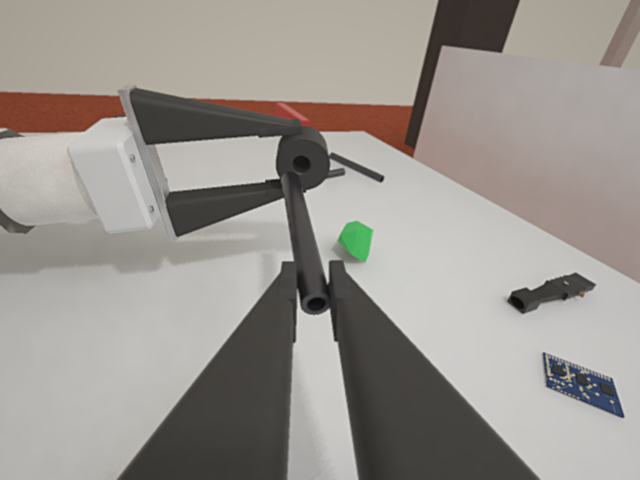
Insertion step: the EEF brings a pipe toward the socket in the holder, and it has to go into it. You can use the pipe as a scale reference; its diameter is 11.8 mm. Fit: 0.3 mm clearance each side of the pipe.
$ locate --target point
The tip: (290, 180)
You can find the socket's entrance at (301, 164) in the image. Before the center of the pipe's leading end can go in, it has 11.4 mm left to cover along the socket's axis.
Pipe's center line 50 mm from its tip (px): (298, 218)
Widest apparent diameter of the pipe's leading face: 18 px
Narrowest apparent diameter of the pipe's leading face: 17 px
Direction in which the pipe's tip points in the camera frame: [-0.15, -0.54, 0.83]
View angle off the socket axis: 22.0°
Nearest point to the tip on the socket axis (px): (301, 171)
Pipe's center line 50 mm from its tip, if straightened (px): (288, 220)
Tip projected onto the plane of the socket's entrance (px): (290, 172)
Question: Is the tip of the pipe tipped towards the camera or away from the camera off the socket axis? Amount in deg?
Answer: Away, 1.5°
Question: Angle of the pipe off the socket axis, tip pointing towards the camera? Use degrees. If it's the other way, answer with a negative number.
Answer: -1.5
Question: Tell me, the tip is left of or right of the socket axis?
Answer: Left
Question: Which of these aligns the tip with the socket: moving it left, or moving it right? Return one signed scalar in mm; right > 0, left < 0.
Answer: 7
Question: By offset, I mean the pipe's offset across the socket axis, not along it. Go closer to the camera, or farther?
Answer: Closer.
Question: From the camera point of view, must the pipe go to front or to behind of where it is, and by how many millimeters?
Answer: To front, 6 mm
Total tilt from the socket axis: 6.1°
